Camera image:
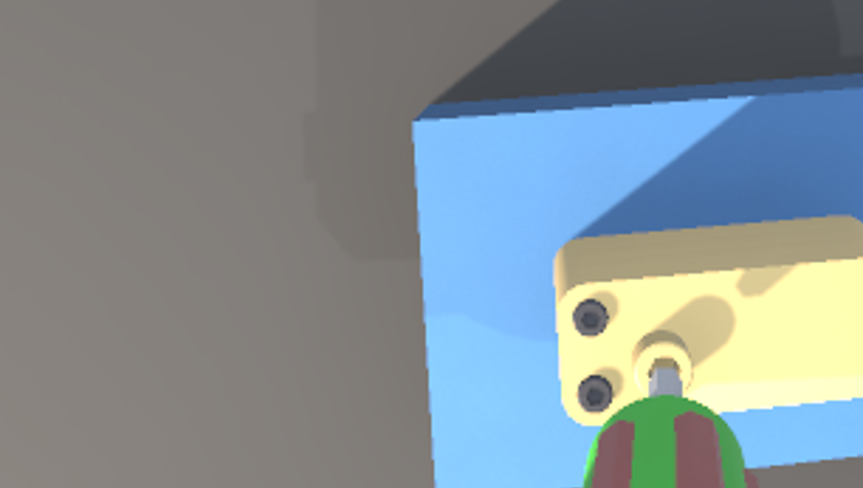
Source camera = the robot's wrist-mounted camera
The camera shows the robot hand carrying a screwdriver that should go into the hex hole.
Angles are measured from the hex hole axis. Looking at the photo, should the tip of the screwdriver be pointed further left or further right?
It should be pointed further left.
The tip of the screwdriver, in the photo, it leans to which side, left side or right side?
right
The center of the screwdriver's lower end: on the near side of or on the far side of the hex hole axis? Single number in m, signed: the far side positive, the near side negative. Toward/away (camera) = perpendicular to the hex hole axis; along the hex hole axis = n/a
-0.0006
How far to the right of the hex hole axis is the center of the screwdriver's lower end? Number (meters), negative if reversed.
-0.0003
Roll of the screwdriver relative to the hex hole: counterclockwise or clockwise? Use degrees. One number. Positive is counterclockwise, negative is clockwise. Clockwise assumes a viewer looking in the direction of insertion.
-4
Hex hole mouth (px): [664, 372]
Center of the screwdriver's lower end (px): [665, 381]
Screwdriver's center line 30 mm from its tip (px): [665, 464]
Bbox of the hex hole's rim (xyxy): [648, 356, 681, 388]
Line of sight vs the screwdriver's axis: 20°
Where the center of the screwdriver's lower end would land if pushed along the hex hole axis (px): [661, 369]
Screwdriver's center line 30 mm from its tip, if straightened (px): [692, 463]
